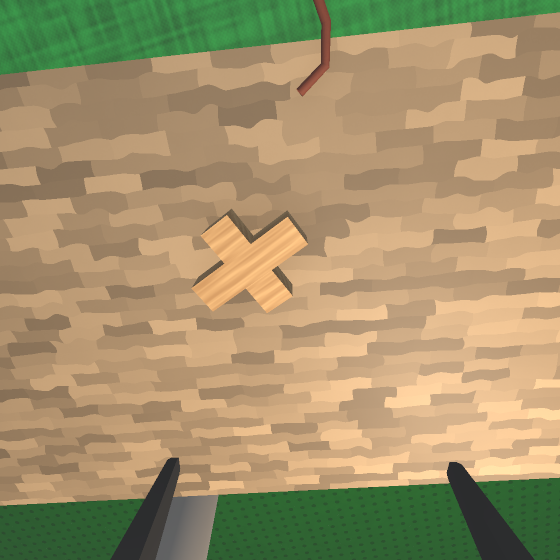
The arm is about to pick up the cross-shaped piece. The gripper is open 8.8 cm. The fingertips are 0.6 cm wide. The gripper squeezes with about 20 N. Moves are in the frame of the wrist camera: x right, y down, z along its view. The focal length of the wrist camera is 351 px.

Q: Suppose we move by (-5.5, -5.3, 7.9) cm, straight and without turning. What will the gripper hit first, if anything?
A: Nothing

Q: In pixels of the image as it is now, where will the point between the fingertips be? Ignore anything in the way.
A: (201, 294)

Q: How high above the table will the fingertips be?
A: 3.7 cm

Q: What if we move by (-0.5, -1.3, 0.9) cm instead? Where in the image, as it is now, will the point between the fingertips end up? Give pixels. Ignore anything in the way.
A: (297, 415)

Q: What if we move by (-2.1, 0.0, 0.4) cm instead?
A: (250, 459)
